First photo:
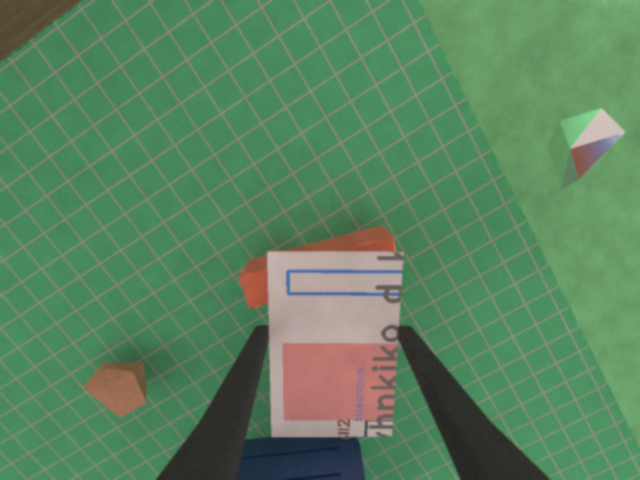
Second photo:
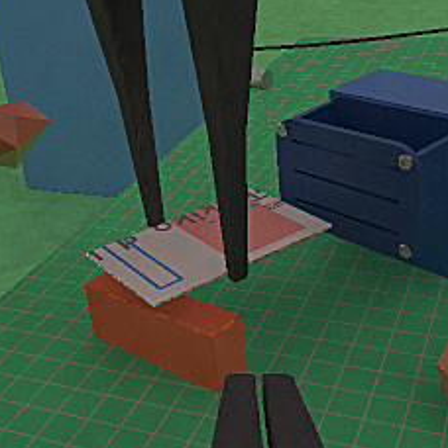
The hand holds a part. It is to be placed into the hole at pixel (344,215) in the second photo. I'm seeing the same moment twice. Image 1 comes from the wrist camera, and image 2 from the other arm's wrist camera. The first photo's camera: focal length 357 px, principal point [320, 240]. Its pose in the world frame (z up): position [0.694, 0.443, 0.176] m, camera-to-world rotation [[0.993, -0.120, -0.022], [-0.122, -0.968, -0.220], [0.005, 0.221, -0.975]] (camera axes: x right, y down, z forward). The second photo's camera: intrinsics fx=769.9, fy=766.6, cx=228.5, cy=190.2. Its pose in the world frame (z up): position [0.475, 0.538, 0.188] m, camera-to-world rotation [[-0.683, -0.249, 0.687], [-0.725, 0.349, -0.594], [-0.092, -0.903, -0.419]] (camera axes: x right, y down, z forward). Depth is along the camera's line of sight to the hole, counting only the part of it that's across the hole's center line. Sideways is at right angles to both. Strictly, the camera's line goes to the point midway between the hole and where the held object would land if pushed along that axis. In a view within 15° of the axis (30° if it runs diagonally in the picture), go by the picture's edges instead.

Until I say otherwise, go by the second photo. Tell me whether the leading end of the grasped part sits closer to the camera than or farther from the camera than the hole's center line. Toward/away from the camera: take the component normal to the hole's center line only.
Farther

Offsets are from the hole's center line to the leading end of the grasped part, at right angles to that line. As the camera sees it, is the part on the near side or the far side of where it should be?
the far side

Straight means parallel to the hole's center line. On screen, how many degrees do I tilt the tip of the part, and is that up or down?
5°, up

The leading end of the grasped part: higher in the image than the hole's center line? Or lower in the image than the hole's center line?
Higher

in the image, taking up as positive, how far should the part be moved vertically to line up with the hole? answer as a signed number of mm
-14.6 mm

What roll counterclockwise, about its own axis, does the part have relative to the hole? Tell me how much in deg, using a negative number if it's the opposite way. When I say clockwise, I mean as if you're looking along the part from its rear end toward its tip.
1

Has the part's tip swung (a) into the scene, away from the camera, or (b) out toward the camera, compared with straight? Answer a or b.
b

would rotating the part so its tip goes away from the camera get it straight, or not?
yes
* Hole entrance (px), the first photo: [279, 454]
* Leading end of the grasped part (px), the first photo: [331, 436]
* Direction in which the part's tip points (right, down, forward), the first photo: [-0.01, 0.98, 0.22]
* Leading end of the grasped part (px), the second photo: [290, 206]
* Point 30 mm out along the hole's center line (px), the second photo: [295, 243]
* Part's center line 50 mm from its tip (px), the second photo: [195, 245]
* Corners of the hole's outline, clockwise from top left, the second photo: [297, 197], [396, 231], [396, 235], [297, 200]
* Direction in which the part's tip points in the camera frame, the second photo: [0.81, -0.31, 0.50]
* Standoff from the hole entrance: 6.1 mm
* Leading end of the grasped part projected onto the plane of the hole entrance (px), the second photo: [300, 201]
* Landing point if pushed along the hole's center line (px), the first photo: [333, 447]
